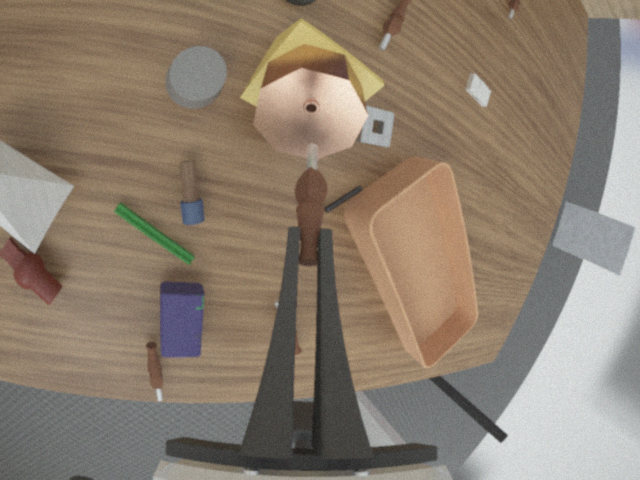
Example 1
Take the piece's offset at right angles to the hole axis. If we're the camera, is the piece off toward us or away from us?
away from us
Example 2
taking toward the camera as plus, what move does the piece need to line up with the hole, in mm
+9.0 mm
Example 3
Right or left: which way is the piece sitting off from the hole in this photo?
right
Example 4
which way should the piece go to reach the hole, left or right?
left
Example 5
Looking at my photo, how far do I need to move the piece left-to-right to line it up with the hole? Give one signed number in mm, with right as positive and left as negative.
-1.4 mm
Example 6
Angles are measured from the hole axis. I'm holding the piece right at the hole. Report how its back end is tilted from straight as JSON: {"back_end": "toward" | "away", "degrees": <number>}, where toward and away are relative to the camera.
{"back_end": "away", "degrees": 9}
